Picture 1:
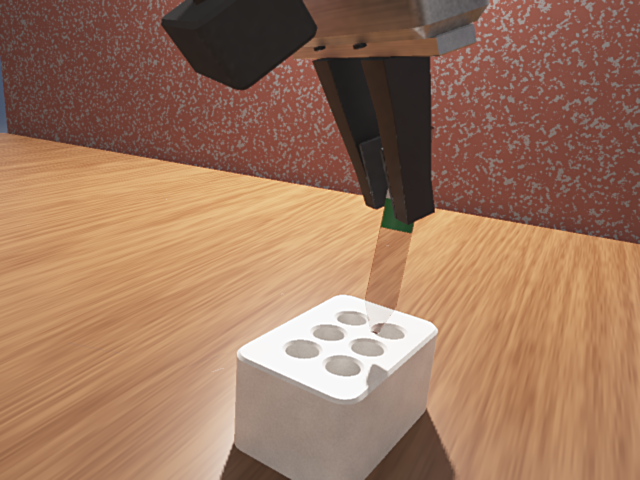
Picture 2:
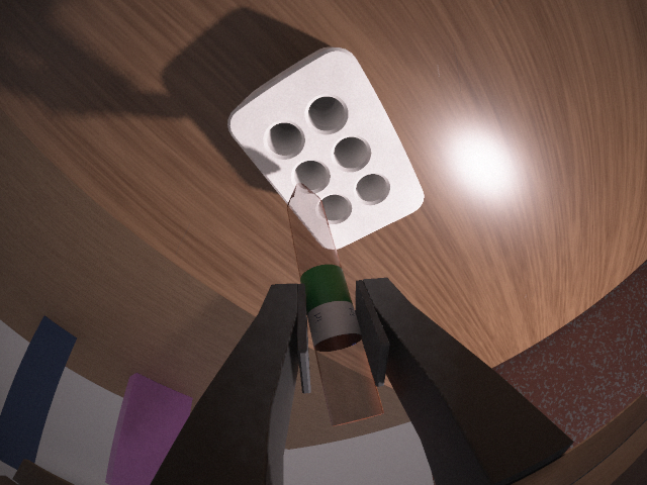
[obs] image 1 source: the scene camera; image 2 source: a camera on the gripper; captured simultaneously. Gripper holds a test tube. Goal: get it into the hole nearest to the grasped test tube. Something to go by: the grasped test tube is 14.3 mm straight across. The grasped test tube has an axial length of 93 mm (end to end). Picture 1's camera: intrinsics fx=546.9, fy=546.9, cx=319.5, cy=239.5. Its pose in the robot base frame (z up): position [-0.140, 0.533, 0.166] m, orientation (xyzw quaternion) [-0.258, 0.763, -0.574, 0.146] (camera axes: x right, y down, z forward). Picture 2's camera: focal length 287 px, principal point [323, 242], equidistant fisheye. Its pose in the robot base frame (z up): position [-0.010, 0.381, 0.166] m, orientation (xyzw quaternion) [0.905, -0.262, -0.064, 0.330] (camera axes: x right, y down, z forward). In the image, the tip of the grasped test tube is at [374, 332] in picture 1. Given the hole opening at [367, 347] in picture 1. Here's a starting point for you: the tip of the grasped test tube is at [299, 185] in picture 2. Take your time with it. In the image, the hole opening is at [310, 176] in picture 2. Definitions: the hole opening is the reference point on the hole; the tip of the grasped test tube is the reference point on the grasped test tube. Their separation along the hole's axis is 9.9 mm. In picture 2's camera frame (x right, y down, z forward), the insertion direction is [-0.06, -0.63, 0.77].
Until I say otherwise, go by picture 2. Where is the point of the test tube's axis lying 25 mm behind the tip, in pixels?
[309, 228]
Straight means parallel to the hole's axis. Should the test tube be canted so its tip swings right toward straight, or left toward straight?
Right
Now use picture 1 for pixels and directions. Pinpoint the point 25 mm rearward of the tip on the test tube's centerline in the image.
[385, 277]
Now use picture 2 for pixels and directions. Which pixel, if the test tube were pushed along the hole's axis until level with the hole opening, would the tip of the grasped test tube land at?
[300, 175]
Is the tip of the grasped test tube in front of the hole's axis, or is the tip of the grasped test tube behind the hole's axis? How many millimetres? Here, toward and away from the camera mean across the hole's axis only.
in front, 0.5 mm
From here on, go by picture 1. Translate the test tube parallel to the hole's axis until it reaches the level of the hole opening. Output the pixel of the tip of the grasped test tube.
[371, 352]
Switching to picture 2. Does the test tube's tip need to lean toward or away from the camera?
It needs to lean away from the camera.
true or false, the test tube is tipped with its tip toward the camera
true
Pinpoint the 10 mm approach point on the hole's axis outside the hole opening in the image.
[311, 187]
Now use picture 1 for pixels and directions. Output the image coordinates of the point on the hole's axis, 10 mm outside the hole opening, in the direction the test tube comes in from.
[370, 327]
